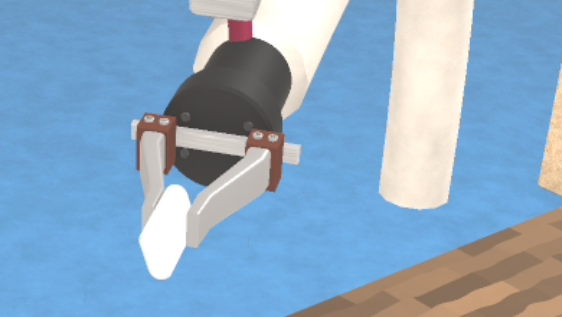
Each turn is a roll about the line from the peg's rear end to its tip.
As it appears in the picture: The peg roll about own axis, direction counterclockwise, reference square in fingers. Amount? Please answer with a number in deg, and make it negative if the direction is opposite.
18

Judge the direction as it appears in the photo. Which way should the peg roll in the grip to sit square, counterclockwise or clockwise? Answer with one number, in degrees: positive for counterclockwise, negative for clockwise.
-18
